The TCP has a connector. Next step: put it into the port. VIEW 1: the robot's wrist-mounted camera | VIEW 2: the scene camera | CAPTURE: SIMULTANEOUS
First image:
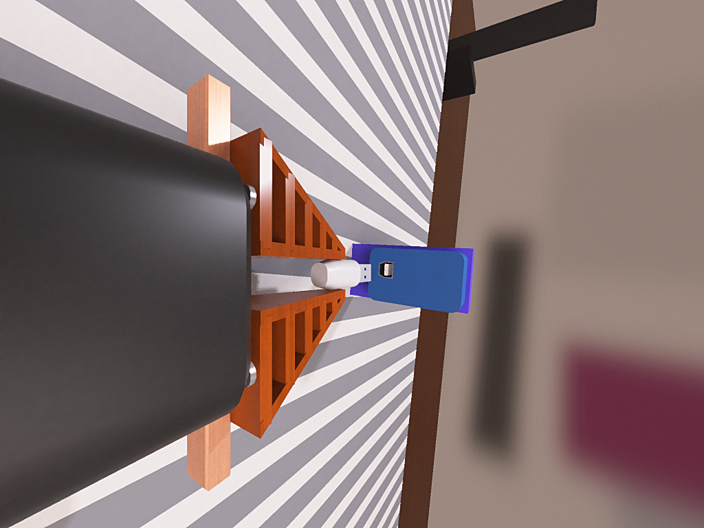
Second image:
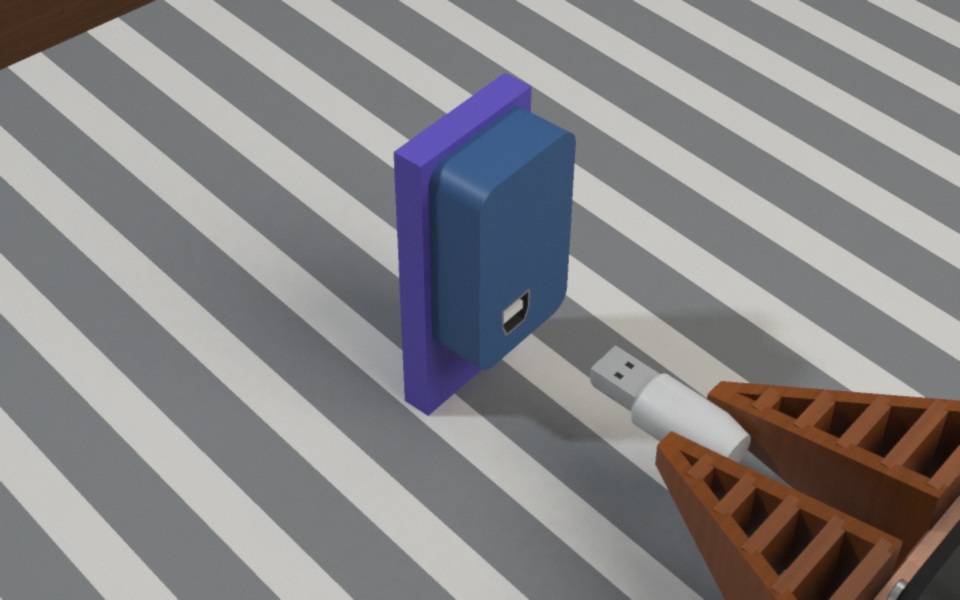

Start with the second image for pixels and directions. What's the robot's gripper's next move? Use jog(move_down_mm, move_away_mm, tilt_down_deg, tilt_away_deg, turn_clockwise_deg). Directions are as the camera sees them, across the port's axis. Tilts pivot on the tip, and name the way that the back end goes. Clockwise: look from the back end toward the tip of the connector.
jog(-0.5, -1.2, -2, 0, 4)
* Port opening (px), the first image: [385, 269]
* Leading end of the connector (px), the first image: [364, 272]
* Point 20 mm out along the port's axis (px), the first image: [369, 271]
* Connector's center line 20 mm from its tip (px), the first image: [340, 273]
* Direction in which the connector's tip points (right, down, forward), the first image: [0.54, 0.00, 0.84]
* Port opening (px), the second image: [515, 313]
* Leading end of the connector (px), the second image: [601, 367]
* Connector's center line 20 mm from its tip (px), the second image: [679, 418]
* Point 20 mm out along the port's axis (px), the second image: [590, 358]
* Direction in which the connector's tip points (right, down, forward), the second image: [-0.74, -0.49, 0.45]
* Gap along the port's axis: 22.6 mm
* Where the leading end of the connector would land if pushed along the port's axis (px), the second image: [516, 317]
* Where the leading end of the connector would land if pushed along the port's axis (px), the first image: [383, 270]
